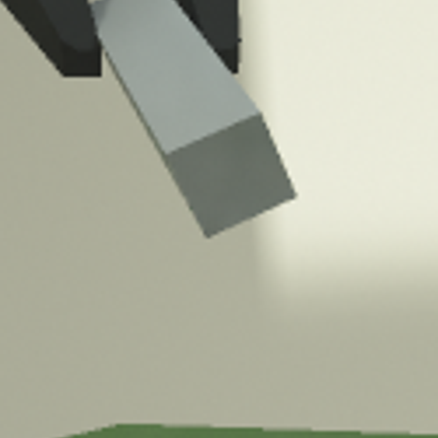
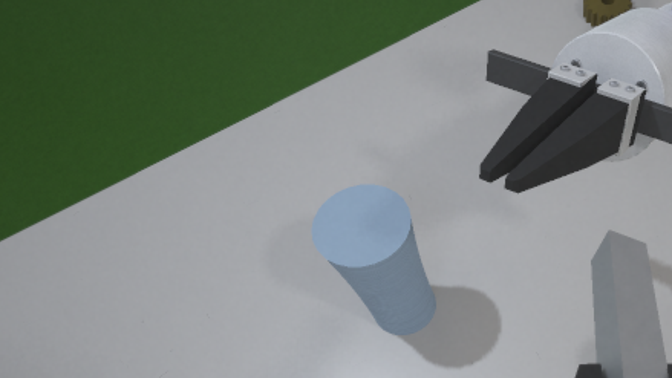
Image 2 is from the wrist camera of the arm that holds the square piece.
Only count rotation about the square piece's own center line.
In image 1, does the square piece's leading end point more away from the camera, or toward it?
Toward

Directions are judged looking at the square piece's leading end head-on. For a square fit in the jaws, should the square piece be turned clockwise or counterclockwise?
Clockwise
